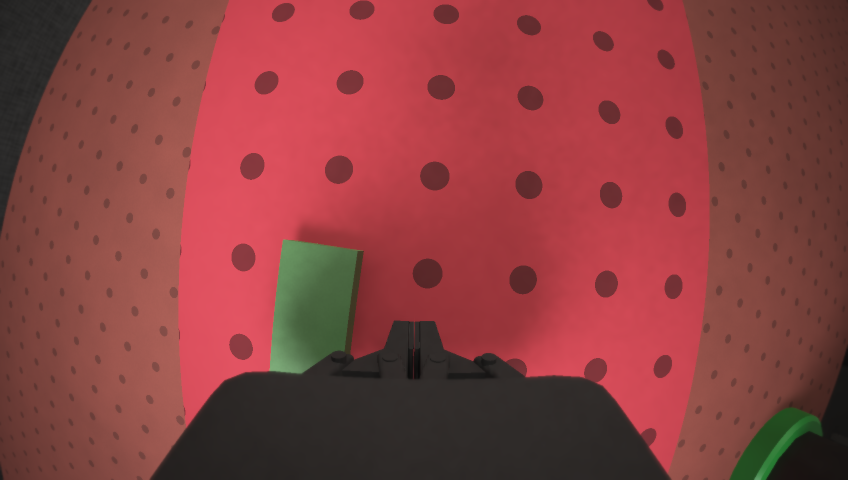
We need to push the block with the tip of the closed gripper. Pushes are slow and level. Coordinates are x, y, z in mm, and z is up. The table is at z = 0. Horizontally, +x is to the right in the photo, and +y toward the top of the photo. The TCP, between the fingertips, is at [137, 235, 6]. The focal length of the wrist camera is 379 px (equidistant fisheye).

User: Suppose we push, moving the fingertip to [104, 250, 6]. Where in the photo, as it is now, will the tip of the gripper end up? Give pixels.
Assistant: [326, 299]

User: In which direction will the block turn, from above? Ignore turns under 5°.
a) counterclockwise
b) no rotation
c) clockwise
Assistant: a
